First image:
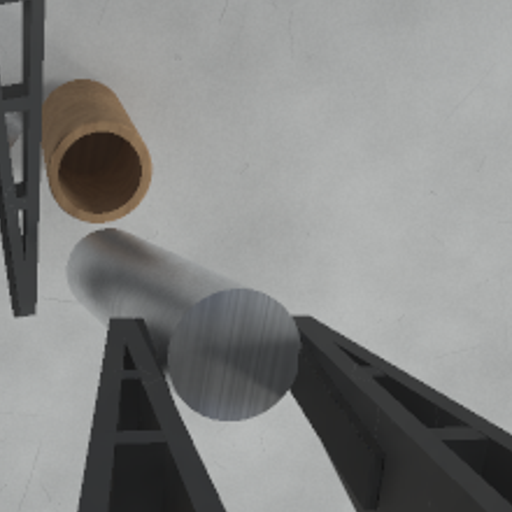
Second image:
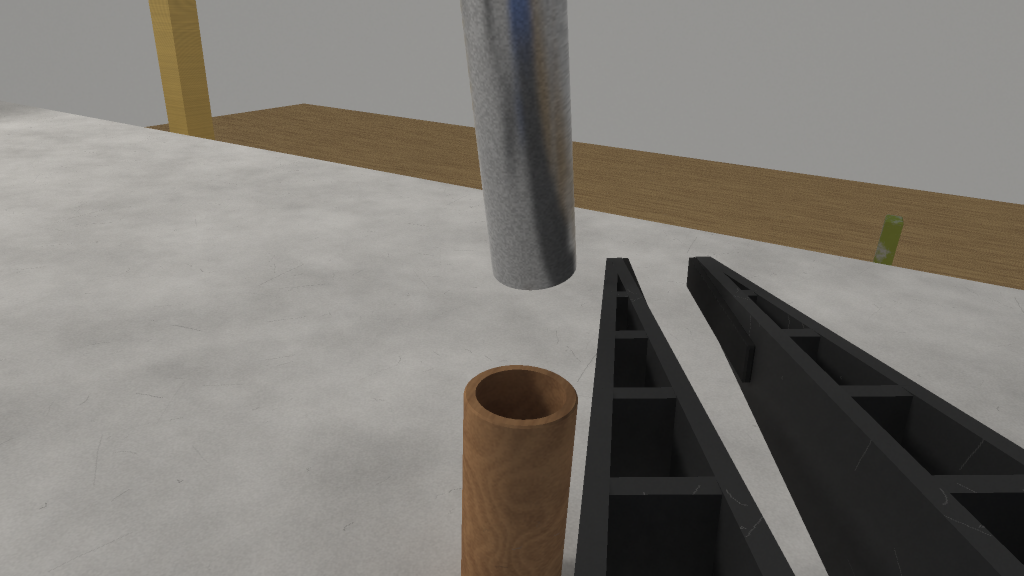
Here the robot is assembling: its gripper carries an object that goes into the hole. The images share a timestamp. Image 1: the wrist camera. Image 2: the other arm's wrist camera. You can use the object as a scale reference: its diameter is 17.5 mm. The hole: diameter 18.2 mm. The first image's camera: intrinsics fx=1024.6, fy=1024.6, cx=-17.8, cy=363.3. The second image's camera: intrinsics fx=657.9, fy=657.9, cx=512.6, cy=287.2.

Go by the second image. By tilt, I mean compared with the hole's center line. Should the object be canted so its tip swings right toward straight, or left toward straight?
Left
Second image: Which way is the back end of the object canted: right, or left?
It's canted left.
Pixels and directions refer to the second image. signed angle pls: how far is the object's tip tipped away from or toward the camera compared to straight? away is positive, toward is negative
+11.0°
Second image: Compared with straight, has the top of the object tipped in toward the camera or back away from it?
It has tipped 11.0 degrees in toward the camera.
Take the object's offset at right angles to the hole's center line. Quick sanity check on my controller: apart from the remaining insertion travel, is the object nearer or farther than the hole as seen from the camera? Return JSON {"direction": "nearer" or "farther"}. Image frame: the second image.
{"direction": "farther"}
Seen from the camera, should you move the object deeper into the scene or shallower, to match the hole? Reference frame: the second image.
Shallower
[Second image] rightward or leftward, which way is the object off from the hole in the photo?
rightward
